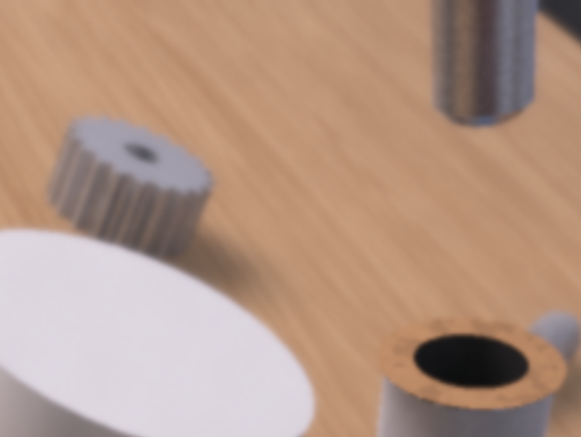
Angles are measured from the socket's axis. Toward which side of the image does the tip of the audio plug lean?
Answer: Right

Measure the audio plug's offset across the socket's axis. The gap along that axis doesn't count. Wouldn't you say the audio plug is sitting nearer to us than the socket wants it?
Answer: No

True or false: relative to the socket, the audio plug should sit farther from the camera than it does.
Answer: False

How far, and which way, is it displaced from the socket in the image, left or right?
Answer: 1 mm left

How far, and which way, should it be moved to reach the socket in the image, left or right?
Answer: 1 mm right
